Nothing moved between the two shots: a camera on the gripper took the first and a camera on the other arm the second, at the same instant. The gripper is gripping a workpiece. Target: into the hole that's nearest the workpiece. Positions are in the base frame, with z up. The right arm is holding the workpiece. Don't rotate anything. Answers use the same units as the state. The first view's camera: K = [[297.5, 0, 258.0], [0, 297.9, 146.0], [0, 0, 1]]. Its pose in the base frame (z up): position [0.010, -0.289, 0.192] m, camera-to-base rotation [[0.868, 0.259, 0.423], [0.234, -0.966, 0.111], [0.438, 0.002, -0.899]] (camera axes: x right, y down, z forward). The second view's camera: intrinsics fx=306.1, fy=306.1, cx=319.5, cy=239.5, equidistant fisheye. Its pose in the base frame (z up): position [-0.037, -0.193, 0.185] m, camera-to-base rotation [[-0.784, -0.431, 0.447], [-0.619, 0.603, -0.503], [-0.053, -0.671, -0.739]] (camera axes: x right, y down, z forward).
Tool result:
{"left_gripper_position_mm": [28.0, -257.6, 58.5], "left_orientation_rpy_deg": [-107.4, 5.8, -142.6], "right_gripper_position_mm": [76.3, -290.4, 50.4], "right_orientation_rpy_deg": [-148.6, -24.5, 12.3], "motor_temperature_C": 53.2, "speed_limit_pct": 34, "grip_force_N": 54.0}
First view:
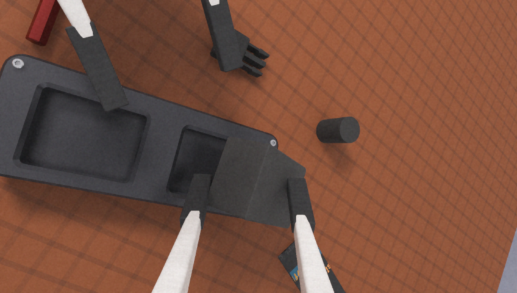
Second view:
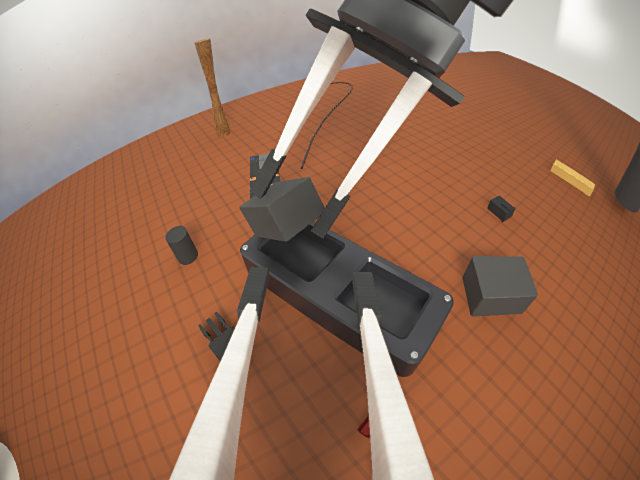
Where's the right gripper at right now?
[76.3, -290.4, 50.4]
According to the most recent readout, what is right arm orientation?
[-148.6, -24.5, 12.3]
